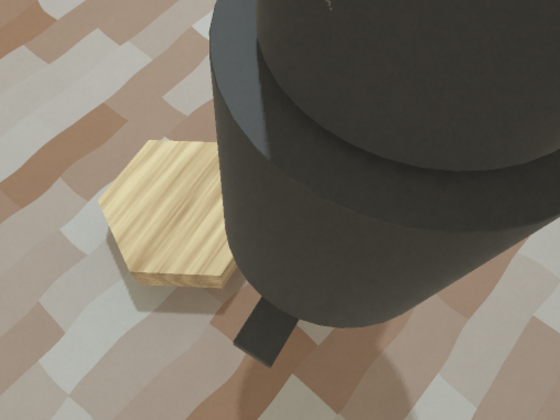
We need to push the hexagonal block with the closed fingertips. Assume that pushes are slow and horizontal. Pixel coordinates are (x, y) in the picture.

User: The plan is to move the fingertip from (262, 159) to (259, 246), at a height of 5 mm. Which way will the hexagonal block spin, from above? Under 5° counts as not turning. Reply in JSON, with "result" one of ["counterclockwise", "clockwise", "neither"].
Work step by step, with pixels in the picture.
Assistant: In the picture, it goes mostly down.
The center of mass is at (184, 212). Projected to the push's height, it's at (185, 216).
The push's line passes right of the center of mass.
Pushing down, right of the center of mass, turns it clockwise.
Answer: {"result": "clockwise"}
